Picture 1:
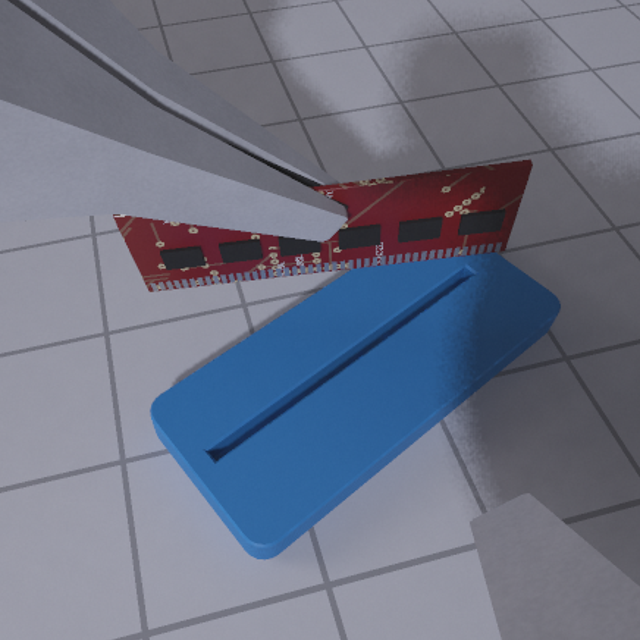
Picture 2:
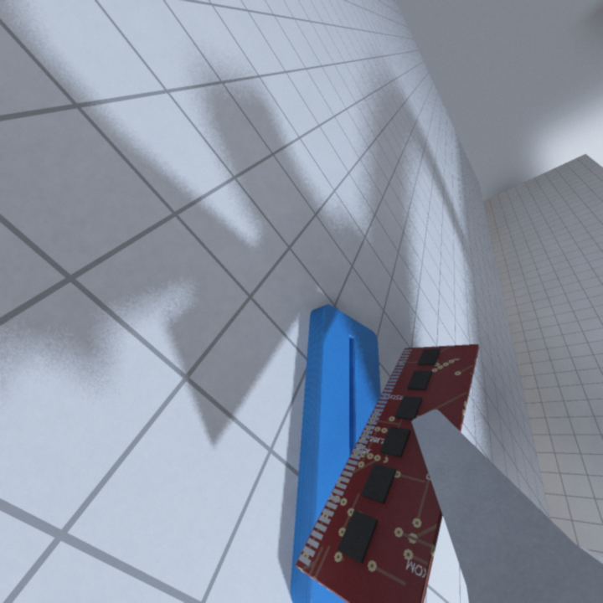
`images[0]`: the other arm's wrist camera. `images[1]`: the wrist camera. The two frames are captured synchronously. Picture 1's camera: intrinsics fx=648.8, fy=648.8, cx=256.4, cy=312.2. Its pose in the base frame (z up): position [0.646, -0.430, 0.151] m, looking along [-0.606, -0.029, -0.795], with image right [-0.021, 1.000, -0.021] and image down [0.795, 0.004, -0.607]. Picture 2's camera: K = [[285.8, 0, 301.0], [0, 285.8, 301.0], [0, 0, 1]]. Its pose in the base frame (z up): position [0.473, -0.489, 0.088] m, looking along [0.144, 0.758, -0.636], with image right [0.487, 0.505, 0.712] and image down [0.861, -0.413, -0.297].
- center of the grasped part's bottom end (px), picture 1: (322, 270)
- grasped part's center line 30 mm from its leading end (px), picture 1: (317, 189)

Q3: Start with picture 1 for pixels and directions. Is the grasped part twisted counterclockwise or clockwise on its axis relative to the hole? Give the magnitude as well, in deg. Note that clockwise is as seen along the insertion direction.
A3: clockwise, 36 degrees

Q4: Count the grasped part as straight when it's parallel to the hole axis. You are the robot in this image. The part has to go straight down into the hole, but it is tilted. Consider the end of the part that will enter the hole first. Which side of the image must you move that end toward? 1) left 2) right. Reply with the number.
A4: 1

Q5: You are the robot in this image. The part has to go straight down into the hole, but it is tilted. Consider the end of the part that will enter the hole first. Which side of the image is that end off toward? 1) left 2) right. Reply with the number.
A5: 2
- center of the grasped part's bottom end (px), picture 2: (366, 425)
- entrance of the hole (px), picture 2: (352, 437)
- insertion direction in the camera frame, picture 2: [-0.71, 0.30, 0.64]
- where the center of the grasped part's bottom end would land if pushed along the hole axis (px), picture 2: (329, 426)
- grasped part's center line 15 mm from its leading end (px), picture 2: (406, 432)
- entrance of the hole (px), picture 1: (353, 352)
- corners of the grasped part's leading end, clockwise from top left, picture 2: (402, 350), (404, 353), (302, 558), (299, 554)
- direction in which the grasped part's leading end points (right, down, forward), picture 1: [0.13, 0.52, 0.84]

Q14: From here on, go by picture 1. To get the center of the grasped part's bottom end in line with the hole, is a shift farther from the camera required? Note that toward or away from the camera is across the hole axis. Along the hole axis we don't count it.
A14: no

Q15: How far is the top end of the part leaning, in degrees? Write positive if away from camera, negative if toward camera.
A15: -7°

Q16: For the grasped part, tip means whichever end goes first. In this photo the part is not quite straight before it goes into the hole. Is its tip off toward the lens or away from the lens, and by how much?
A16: Away from the lens, 7°
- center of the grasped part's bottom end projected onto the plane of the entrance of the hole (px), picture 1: (319, 311)
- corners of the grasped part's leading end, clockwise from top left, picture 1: (158, 286), (494, 247), (495, 252), (157, 291)
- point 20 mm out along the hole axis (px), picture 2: (396, 437)
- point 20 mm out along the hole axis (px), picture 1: (361, 305)
